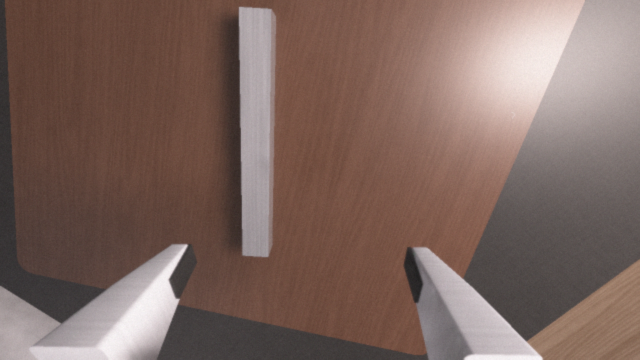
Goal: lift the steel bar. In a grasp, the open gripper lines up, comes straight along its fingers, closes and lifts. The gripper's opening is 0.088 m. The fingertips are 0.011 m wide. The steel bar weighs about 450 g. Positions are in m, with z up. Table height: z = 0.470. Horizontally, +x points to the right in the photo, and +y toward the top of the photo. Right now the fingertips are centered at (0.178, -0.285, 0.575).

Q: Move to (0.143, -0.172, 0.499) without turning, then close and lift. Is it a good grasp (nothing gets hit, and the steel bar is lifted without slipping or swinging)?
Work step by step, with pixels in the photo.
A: Open fingertips: (166, 5) and (322, 5)
Their height above the table: 0.029 m
Way in: clear.
Between the pads: nothing. They close 0.010 m short of it.
Answer: No

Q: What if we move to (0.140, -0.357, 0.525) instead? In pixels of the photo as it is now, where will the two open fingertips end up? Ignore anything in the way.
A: (181, 311) and (316, 314)

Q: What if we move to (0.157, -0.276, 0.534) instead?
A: (187, 200) and (348, 201)

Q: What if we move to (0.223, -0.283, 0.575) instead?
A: (300, 250) and (513, 253)

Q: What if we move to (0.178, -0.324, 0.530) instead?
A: (234, 272) and (380, 274)
